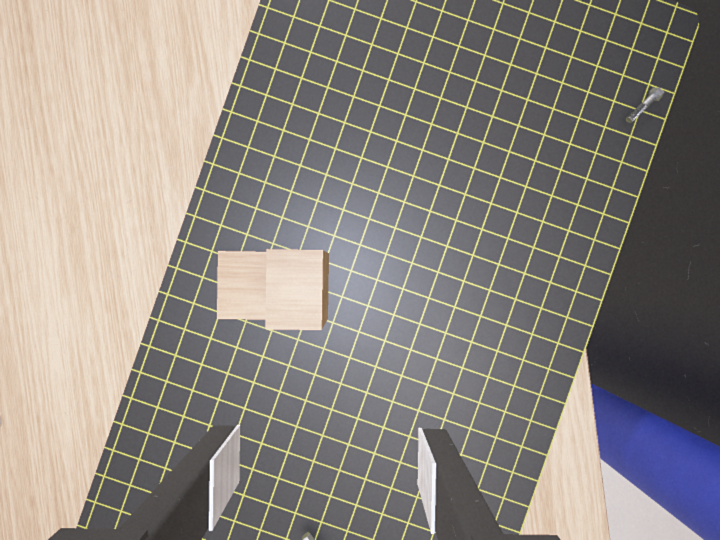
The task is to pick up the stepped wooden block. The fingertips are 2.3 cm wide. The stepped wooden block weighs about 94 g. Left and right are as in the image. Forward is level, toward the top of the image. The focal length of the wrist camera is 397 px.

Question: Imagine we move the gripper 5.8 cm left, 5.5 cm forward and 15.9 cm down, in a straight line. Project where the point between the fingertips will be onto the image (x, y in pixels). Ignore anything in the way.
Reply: (270, 292)

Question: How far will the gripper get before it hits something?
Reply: About 15.1 cm

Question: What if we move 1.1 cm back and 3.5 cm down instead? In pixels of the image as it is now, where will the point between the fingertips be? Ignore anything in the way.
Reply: (334, 442)

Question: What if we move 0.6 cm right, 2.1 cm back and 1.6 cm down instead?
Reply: (345, 485)

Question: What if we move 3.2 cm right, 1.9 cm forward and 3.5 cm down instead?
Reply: (400, 381)

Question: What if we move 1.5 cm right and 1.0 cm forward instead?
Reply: (367, 428)

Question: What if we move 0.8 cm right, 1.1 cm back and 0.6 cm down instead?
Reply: (349, 474)

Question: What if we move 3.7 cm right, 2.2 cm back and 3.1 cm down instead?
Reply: (410, 470)

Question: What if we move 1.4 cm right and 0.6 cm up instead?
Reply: (365, 462)

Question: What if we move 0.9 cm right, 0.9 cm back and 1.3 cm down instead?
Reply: (352, 461)
